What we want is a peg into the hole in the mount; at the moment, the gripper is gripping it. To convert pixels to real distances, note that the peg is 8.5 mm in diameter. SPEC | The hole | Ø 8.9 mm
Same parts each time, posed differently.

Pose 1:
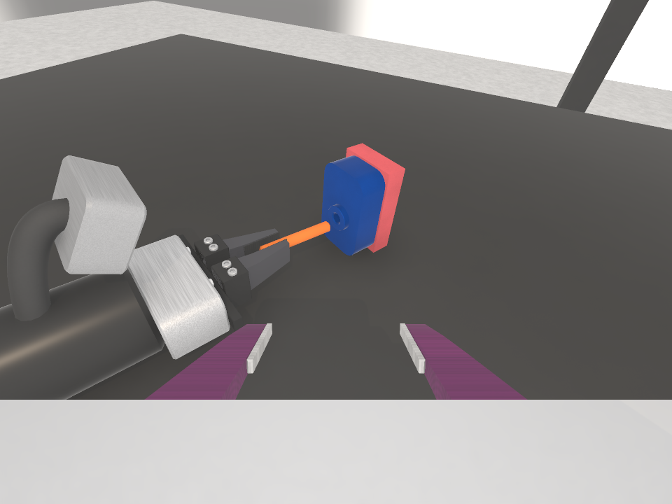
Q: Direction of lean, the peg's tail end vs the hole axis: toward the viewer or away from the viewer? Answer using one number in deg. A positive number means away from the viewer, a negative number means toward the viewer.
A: 2
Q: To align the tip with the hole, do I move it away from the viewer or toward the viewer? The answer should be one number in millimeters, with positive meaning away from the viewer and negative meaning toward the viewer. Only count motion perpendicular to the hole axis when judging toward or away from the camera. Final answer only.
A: -1.3
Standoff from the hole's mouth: 8.5 mm

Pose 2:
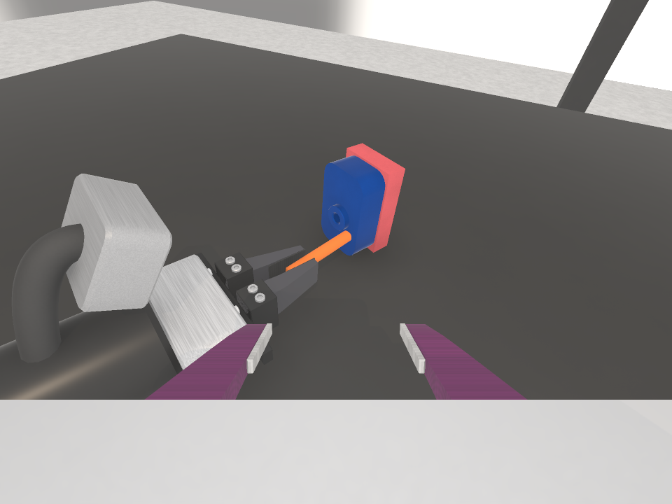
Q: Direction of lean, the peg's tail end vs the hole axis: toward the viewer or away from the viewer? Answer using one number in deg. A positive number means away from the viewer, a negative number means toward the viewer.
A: -5
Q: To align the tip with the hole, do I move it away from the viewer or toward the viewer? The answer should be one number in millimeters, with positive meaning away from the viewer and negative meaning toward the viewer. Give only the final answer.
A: 17.7
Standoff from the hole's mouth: 7.5 mm

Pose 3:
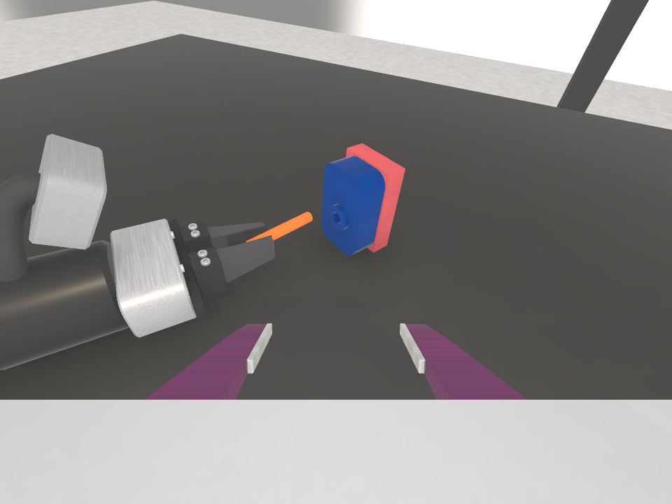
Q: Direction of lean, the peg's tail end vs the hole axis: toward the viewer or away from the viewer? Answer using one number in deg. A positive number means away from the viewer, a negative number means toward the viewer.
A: -3
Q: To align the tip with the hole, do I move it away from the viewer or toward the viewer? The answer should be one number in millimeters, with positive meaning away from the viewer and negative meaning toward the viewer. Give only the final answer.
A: -10.0
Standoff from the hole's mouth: 15.3 mm

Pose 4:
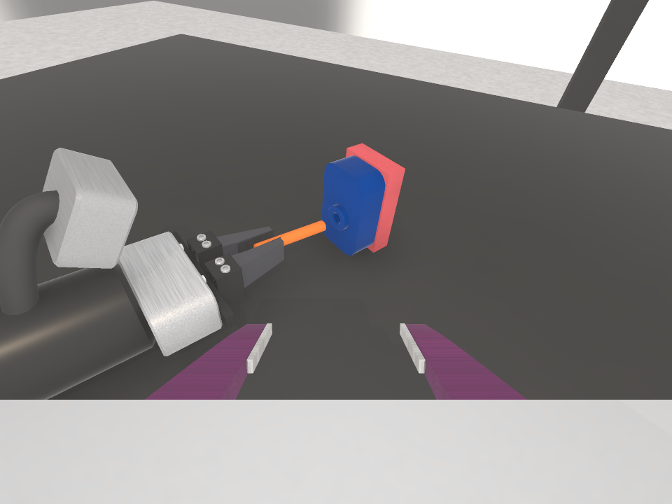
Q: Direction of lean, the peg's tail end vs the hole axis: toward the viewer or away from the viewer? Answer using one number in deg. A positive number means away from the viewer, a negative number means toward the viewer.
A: 4
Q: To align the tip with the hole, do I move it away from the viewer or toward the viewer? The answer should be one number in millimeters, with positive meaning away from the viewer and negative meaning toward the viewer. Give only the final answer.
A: -1.1
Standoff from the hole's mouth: 11.9 mm

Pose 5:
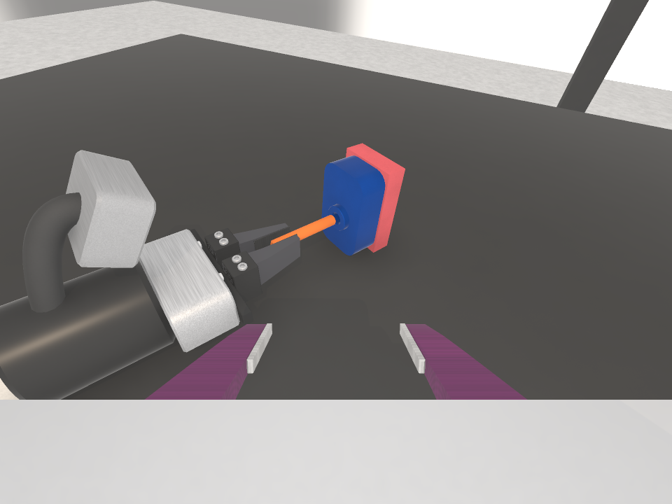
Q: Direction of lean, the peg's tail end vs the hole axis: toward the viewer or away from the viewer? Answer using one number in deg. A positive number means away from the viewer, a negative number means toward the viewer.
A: -5
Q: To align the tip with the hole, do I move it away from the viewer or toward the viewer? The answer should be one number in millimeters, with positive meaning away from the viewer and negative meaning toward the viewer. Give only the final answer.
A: -2.4
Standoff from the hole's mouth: 1.5 mm

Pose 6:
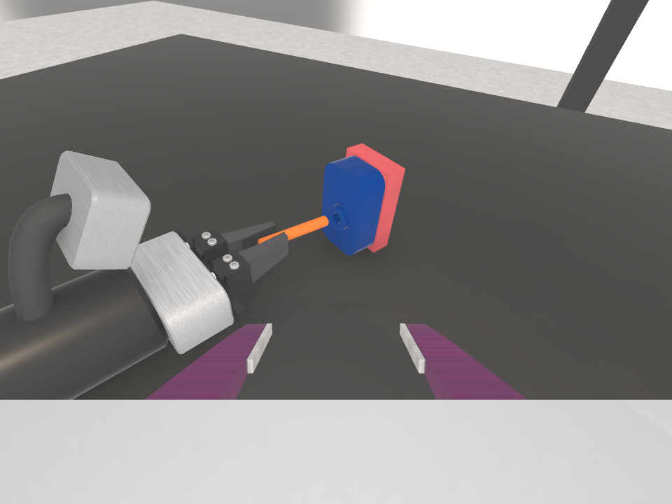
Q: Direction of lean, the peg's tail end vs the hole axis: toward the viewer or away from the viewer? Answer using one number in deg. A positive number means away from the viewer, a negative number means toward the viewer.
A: 3
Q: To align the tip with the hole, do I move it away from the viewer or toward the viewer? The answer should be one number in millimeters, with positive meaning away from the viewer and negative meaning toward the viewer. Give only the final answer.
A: -2.6
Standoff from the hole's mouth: 7.2 mm

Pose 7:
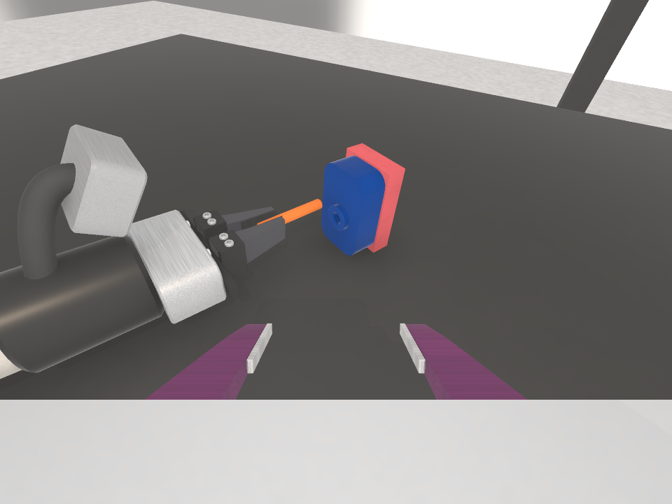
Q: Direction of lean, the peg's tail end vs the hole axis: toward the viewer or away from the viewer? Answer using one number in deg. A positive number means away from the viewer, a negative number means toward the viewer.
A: -1
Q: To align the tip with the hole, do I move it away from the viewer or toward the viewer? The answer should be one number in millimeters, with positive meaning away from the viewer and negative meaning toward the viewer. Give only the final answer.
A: -13.4
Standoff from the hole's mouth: 0.2 mm
